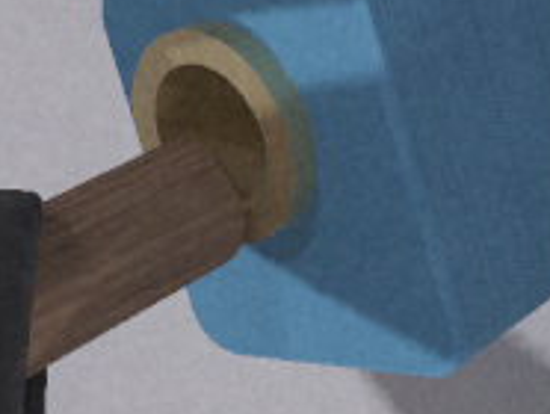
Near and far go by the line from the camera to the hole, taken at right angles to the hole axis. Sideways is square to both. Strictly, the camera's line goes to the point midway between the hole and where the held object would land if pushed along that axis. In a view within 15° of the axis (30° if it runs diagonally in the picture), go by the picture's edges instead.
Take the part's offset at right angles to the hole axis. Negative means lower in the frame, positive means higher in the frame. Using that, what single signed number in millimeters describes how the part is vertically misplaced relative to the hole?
-5.9 mm
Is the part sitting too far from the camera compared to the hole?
Yes
